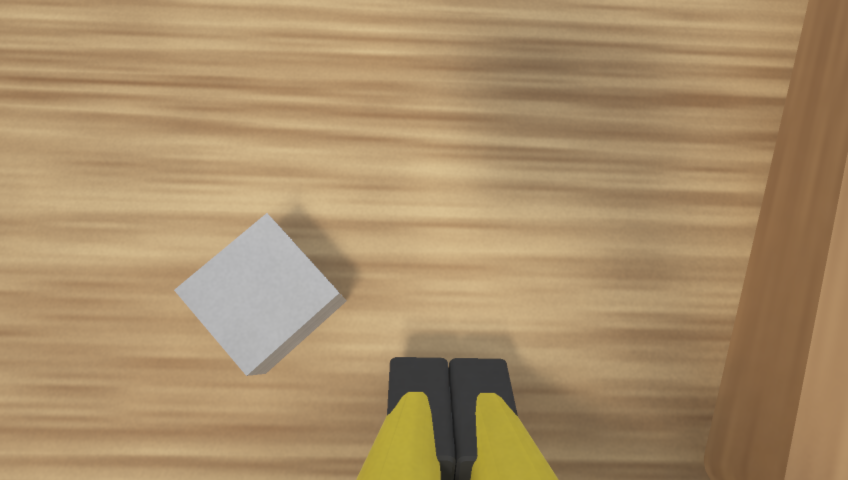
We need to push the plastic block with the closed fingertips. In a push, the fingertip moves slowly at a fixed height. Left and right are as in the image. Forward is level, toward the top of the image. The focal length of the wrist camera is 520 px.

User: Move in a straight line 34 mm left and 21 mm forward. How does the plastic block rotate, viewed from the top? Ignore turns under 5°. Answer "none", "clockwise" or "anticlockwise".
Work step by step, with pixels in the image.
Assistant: The push goes from [447, 374] to [275, 263].
In the image, it goes mostly left.
The center of mass is at [266, 295]. Projected to the push's height, it's at [262, 294].
The push's line passes above the center of mass.
Pushing left, above the center of mass, turns it counterclockwise.
Answer: anticlockwise

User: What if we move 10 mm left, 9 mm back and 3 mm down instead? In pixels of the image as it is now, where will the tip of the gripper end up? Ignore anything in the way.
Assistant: [391, 422]

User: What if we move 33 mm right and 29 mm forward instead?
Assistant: [607, 229]
